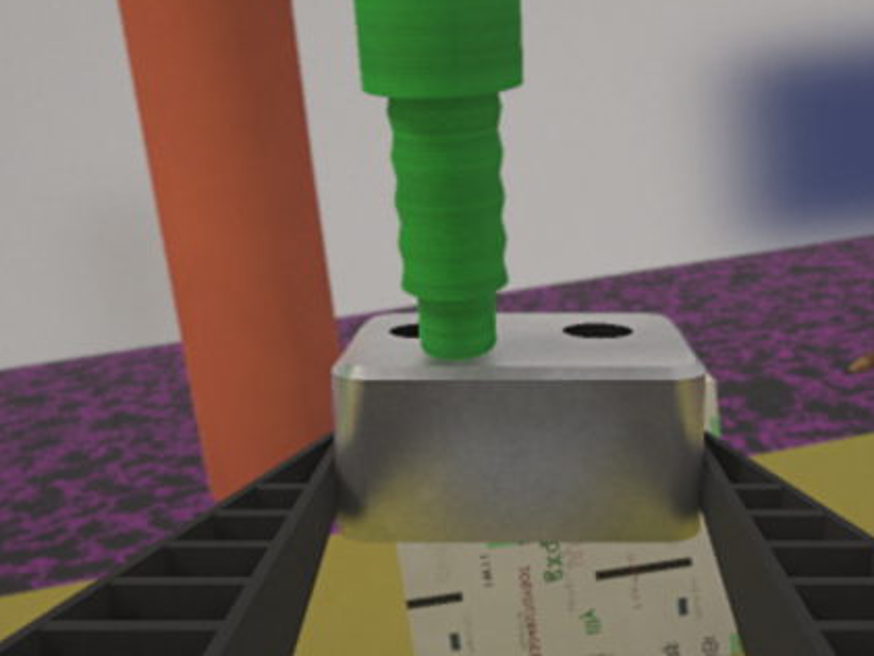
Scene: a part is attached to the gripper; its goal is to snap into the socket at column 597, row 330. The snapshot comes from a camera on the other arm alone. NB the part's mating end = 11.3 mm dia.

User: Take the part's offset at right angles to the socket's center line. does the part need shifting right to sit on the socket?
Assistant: yes

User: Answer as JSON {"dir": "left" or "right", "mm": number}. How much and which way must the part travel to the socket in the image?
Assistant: {"dir": "right", "mm": 21.5}

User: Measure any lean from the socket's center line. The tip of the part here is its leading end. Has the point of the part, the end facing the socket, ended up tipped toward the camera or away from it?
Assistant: Away from it

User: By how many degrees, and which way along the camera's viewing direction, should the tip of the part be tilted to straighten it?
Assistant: 10° toward the camera

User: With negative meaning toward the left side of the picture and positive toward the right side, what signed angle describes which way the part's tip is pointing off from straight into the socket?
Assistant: +2°

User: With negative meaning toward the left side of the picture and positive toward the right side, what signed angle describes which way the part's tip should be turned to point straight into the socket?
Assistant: -2°

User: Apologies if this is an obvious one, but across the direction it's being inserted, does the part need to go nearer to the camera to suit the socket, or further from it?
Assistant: further
